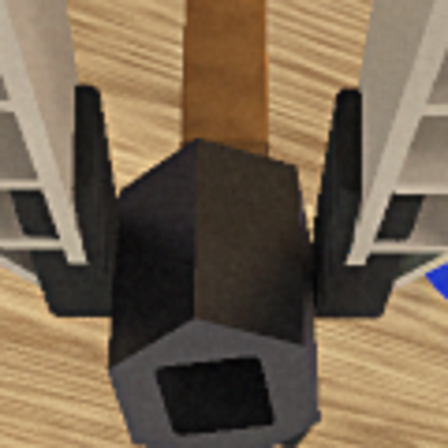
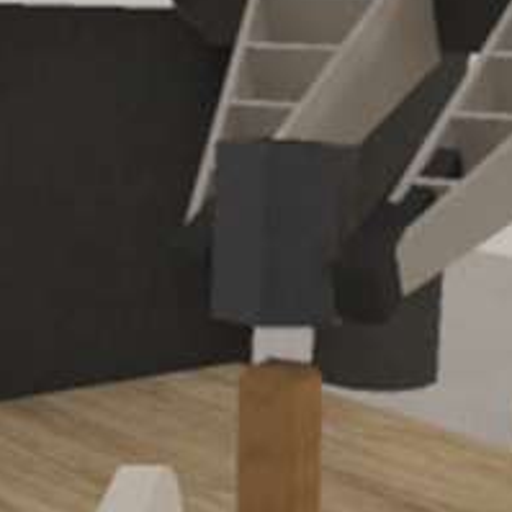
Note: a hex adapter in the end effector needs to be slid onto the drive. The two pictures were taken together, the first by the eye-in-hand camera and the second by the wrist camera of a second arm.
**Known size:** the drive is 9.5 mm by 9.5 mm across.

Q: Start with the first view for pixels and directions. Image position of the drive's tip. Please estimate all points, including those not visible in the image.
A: (224, 186)
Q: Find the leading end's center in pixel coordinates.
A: (216, 214)
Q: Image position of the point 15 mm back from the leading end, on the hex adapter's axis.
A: (216, 317)
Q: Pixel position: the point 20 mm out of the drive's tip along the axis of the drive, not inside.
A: (223, 325)
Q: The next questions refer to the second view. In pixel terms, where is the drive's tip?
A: (280, 362)
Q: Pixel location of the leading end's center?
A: (282, 317)
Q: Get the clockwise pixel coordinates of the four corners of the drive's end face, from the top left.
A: (244, 365), (269, 354), (316, 360), (291, 371)
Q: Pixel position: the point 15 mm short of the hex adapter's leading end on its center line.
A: (286, 215)
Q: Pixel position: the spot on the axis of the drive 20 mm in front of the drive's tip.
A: (282, 226)
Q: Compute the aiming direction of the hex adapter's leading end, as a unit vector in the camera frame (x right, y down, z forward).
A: [-0.05, 0.98, 0.21]
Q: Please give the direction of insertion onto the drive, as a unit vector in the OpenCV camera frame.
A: [-0.03, 0.97, 0.24]
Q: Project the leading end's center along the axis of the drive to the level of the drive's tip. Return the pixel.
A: (281, 359)
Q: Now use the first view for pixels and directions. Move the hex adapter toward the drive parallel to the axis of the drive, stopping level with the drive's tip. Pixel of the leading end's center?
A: (217, 172)
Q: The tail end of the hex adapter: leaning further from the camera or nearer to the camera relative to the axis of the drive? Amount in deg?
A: nearer, 2 degrees
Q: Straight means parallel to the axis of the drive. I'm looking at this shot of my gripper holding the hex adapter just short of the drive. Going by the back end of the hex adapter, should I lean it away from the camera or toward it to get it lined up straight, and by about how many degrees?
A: Away from the camera, 2°
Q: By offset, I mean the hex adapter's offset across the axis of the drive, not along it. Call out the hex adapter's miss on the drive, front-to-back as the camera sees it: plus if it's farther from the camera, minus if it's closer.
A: -2 mm
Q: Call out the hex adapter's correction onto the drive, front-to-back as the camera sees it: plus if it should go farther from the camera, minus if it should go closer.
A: +2 mm
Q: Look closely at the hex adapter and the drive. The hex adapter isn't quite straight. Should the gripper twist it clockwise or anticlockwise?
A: clockwise
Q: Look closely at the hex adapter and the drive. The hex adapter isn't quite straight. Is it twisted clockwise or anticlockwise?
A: anticlockwise
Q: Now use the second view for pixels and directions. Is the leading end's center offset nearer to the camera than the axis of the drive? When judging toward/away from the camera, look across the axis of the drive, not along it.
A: no
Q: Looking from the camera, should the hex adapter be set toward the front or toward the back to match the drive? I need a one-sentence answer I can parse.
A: It should be set toward the front.
